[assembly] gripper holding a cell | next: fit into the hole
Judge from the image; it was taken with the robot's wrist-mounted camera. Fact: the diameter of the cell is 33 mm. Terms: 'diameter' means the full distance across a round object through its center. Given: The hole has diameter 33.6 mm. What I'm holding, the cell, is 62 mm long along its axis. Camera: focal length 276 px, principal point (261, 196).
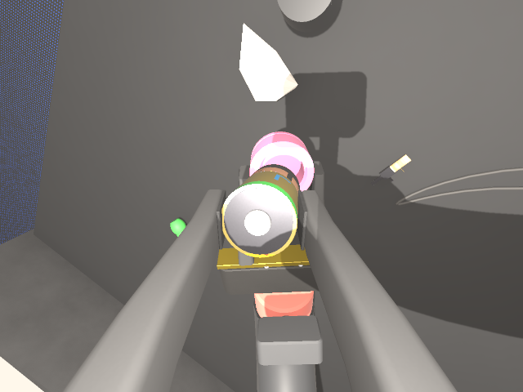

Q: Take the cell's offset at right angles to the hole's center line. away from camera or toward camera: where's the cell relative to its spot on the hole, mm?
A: toward camera, 2.0 mm
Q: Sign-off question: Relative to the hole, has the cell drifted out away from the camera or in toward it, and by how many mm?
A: In toward the camera, 2.0 mm
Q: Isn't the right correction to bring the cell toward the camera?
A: No
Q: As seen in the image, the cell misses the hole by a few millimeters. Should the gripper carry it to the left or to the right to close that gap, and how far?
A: To the right, 6.7 mm
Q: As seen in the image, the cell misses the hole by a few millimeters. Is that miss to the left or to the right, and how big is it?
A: To the left, 6.7 mm
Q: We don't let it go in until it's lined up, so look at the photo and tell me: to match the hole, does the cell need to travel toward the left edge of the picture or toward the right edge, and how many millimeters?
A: Toward the right edge, 6.7 mm
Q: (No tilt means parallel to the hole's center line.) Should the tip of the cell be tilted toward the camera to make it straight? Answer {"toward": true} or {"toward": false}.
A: {"toward": true}
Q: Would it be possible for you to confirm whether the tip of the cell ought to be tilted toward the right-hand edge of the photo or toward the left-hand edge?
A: It ought to be tilted toward the left-hand edge.
